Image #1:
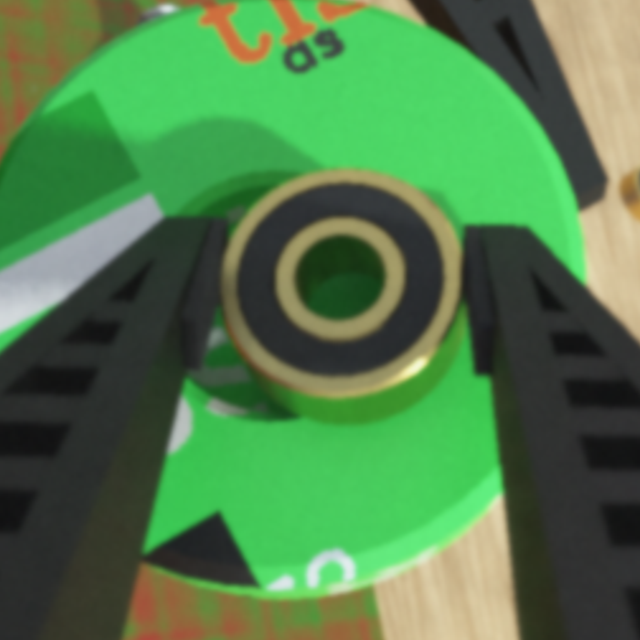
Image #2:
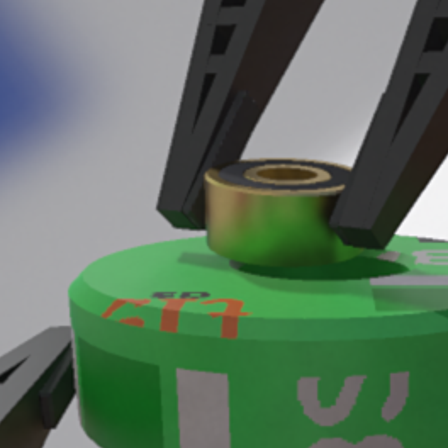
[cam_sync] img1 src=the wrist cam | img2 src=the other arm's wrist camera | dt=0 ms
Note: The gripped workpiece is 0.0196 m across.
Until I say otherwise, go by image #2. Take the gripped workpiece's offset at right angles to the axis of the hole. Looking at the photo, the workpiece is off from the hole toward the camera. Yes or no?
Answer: No
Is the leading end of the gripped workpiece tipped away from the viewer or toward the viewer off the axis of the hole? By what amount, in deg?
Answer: 7.3° away
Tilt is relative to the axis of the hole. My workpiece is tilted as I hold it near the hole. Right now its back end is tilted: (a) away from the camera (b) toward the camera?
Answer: b
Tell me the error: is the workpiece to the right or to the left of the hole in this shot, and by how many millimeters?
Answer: To the left, 5 millimeters
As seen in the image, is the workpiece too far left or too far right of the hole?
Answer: Too far left
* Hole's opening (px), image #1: (272, 292)
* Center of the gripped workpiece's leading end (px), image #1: (350, 313)
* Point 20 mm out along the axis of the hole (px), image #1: (254, 218)
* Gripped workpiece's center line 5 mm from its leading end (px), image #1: (344, 292)
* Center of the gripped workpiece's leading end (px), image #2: (286, 242)
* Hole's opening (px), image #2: (324, 261)
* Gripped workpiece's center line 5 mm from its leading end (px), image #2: (286, 202)
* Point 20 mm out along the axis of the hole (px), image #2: (324, 85)
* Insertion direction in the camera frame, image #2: [-0.01, 0.96, 0.28]
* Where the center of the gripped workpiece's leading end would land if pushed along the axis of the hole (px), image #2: (286, 253)
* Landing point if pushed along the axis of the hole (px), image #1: (350, 317)
